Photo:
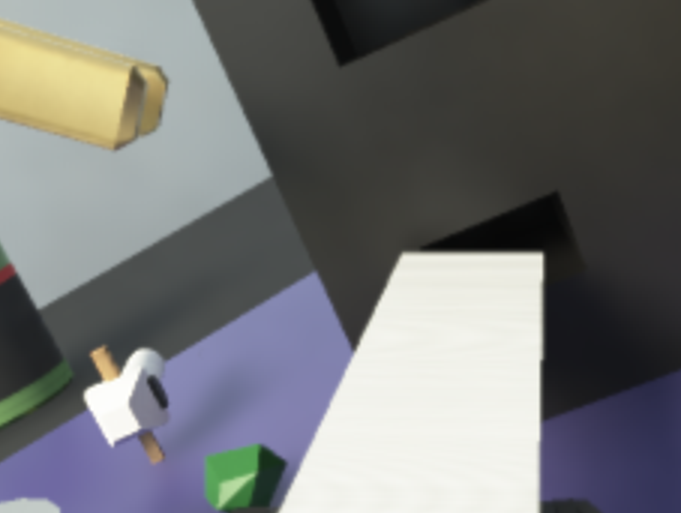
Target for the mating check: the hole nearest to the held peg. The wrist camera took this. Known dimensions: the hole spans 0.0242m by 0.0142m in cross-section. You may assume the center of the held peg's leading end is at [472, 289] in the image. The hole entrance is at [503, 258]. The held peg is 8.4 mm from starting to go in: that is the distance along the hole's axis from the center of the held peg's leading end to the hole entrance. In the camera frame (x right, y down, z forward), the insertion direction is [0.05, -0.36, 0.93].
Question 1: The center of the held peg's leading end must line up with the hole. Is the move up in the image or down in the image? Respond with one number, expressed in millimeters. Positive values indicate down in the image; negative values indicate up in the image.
-3.2
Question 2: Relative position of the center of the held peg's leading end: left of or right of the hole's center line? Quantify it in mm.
Left, 5.3 mm
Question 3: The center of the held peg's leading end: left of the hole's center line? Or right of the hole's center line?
Left
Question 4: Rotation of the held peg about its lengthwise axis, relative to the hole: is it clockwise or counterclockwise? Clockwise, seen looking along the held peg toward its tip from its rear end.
Clockwise
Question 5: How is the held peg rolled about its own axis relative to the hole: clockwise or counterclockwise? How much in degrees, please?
Clockwise, 21°
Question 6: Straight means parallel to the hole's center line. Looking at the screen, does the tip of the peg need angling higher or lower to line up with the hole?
Lower
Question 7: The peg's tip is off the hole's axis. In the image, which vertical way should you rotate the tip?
Down
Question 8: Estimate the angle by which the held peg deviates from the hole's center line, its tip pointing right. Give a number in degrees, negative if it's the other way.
+5
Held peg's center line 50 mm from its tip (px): [444, 413]
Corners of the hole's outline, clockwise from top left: [419, 247], [558, 190], [587, 269], [451, 324]
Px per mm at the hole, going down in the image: 6.0
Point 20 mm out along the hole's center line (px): [511, 288]
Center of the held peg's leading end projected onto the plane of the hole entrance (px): [470, 277]
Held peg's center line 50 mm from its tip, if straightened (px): [485, 397]
